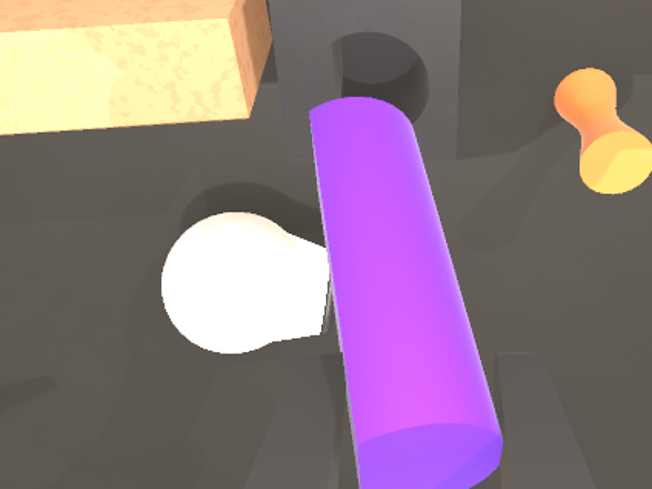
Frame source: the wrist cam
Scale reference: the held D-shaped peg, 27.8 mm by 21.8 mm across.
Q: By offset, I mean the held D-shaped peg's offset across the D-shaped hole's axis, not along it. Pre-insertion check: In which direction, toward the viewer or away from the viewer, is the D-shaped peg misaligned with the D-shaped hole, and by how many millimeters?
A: Away from the viewer, 3.9 mm
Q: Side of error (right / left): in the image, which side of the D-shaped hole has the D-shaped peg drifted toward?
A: Left
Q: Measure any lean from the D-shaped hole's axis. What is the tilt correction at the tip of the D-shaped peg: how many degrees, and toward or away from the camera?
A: 10° away from the camera
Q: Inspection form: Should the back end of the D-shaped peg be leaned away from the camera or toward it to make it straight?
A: The back end should be leaned 10° toward the camera.
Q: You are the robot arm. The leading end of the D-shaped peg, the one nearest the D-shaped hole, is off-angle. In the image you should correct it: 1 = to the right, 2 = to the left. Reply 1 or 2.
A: 1
